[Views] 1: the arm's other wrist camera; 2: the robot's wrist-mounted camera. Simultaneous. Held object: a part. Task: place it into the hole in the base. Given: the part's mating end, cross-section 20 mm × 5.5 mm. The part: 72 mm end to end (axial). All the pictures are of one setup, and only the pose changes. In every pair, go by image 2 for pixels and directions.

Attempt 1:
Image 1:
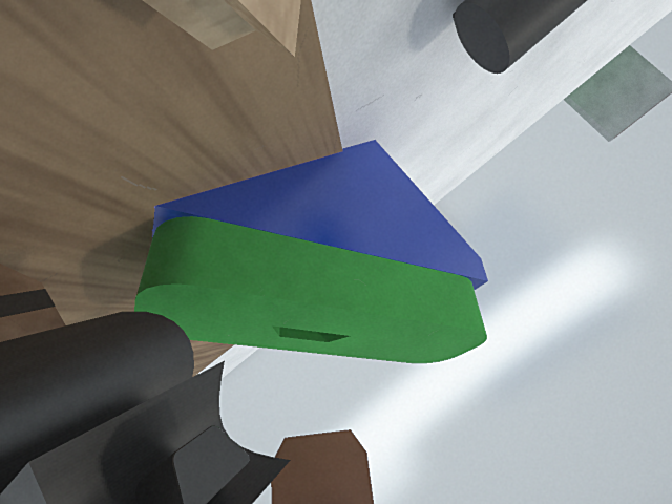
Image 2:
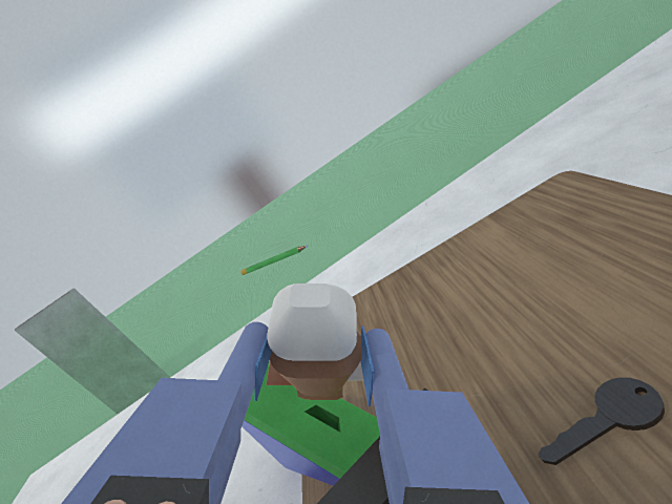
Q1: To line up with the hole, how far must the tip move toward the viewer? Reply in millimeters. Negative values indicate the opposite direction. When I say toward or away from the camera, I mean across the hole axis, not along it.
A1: 1
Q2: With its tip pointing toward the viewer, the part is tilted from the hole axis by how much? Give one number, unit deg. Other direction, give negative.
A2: 1.6
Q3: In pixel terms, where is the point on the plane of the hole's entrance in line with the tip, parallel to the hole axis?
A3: (321,414)
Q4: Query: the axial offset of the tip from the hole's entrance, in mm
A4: 23

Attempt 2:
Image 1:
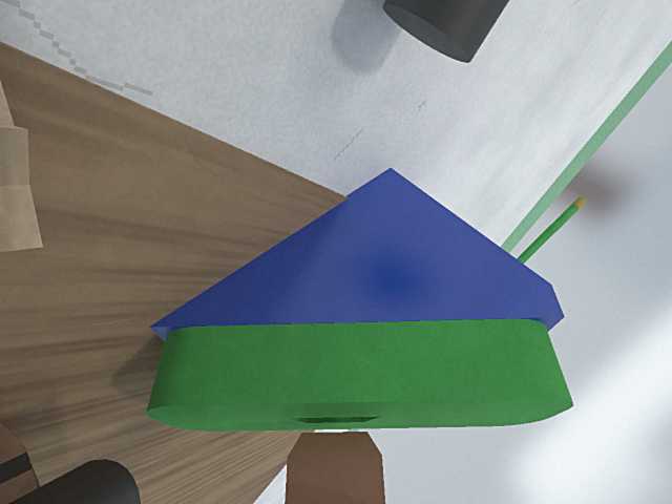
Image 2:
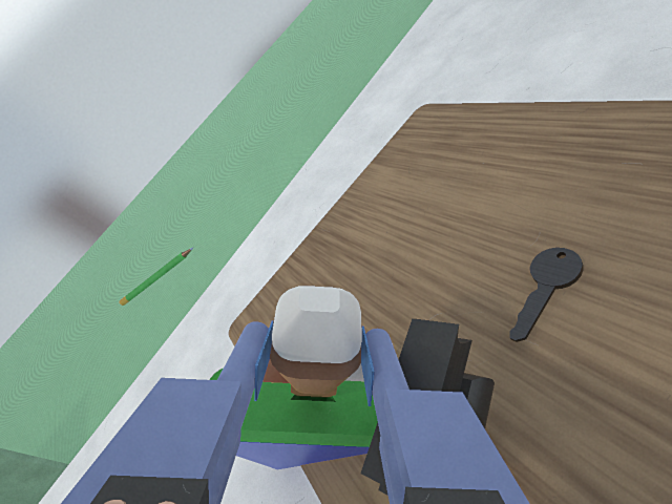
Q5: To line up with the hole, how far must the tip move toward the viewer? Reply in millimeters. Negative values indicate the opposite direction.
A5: 0
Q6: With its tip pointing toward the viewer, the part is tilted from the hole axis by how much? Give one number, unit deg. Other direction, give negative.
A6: 0.0
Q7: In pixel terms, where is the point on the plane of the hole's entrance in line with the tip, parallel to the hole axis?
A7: (313,394)
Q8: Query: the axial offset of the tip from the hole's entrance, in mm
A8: 3

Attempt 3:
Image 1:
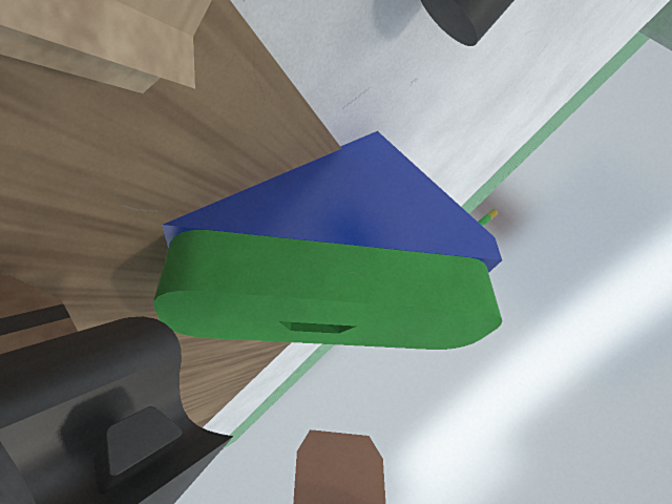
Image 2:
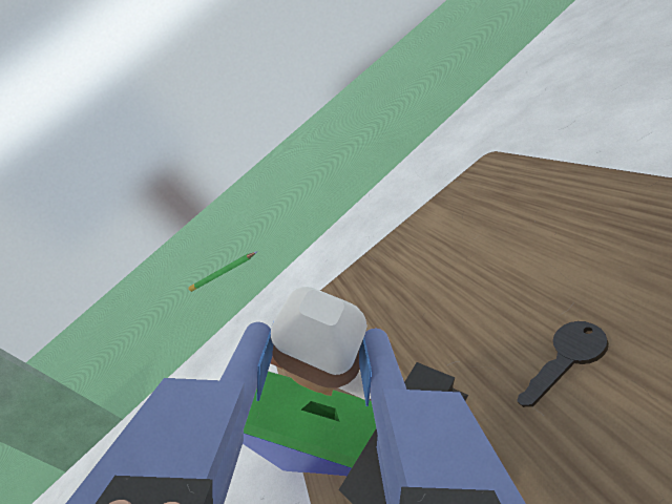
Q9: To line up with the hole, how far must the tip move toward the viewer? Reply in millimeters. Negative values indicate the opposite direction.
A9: 1
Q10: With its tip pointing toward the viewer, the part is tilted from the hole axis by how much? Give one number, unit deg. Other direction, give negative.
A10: -6.5
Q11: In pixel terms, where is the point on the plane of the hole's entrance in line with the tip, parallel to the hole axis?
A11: (312,407)
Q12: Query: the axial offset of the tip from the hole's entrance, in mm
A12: 26

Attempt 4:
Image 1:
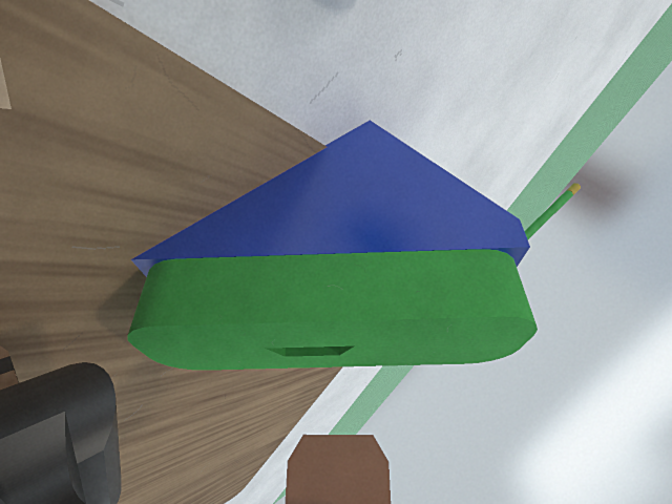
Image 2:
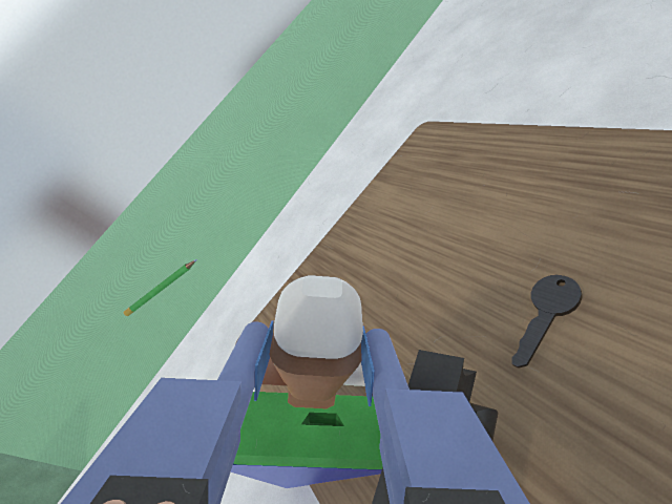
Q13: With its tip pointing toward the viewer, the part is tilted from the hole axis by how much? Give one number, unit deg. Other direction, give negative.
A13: 8.5
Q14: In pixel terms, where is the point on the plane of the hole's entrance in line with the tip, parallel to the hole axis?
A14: (310,418)
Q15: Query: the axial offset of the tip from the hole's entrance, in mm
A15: 18
